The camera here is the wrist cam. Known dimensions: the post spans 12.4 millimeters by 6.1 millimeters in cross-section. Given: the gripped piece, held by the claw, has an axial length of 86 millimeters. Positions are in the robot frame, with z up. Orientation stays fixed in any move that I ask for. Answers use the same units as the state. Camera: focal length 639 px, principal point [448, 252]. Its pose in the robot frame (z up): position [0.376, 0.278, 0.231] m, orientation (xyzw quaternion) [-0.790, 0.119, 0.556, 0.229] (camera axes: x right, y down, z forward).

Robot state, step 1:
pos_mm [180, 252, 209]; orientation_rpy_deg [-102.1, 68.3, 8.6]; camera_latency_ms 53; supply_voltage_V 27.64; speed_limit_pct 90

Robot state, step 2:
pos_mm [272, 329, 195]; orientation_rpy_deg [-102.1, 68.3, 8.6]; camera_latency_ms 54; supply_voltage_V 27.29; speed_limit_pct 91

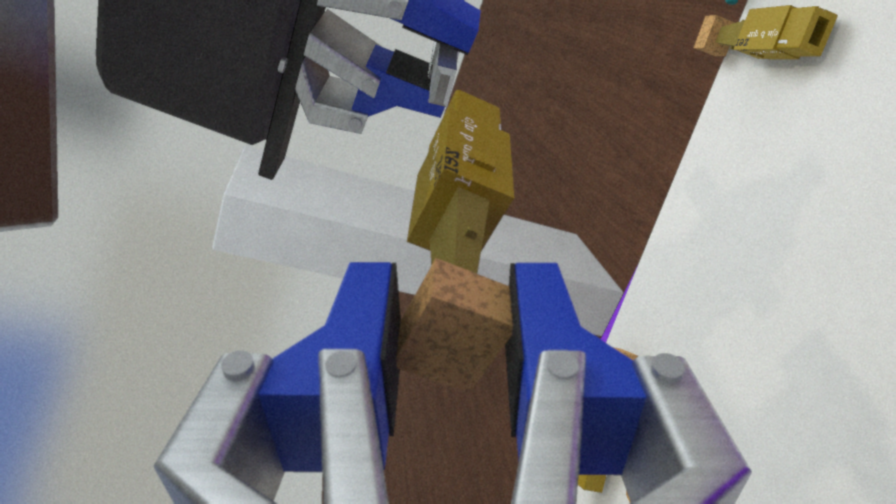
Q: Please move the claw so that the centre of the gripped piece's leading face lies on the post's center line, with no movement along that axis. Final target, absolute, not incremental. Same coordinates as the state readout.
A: [271, 330, 202]
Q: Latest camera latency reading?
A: 54 ms
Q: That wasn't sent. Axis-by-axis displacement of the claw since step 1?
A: [92, 77, -14]
